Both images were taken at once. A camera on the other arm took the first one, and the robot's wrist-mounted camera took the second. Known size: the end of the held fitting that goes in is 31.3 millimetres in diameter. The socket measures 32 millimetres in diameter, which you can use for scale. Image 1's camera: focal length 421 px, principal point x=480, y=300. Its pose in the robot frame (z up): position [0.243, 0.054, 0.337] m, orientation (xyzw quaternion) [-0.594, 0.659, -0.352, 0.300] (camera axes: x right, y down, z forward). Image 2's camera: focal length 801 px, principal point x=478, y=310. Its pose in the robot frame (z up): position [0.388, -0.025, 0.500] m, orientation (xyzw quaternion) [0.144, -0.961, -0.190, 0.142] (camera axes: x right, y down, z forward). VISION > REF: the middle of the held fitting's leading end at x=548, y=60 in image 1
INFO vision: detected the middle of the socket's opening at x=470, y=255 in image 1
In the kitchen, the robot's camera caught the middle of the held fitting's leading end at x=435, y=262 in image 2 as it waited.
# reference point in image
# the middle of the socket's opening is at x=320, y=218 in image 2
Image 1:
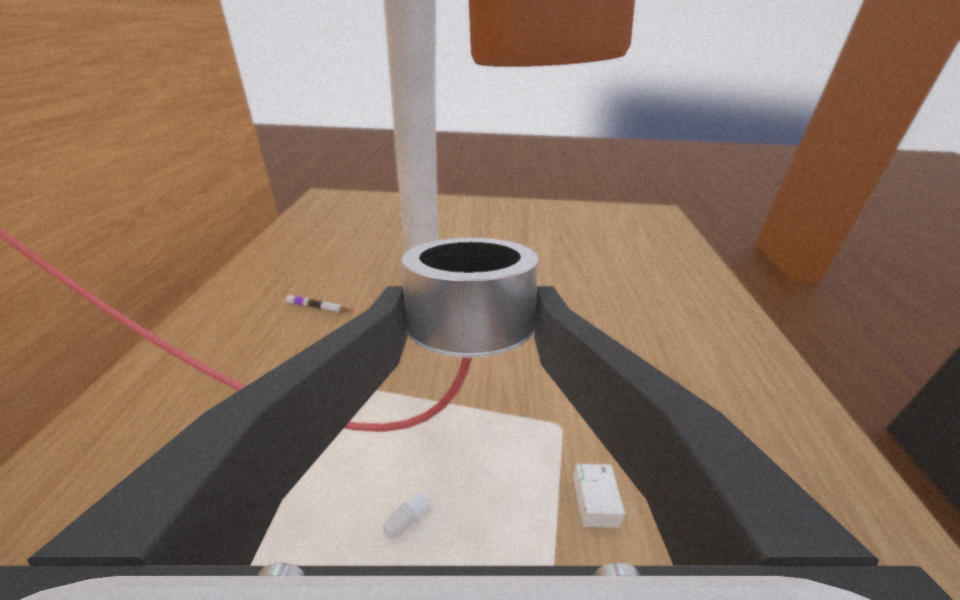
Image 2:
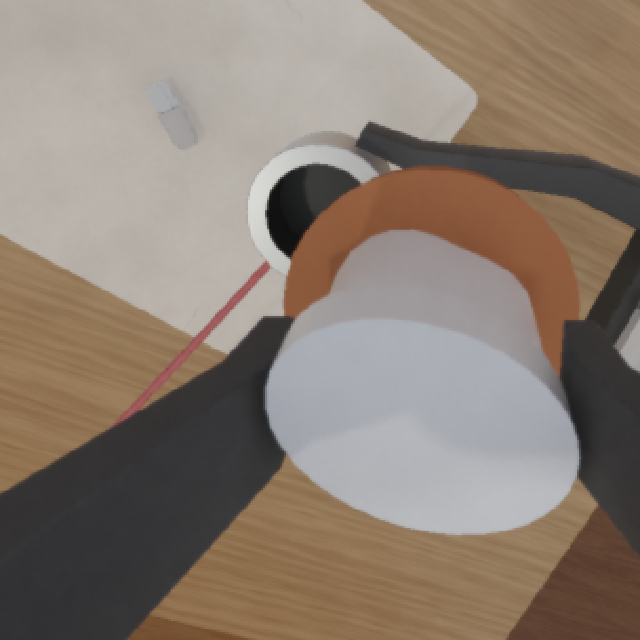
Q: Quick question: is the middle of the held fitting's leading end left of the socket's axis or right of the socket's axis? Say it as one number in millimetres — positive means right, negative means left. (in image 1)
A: +18.3

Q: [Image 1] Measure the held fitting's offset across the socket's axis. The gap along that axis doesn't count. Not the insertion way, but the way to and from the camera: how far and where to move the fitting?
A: 29.1 mm farther from the camera

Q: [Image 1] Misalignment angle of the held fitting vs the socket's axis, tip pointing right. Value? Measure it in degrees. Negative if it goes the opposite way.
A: +2

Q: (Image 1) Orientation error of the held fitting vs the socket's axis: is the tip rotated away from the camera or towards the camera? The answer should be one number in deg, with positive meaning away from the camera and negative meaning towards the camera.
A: +1
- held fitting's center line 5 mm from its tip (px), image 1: x=549, y=30
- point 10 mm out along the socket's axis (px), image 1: x=469, y=224
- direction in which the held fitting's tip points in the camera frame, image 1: [0.04, 0.91, 0.42]
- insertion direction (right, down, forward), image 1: [0.00, 0.92, 0.40]
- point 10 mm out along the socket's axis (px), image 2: x=315, y=227
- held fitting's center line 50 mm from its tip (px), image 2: x=430, y=359
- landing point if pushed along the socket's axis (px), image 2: x=438, y=210
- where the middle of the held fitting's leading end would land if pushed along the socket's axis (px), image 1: x=535, y=291
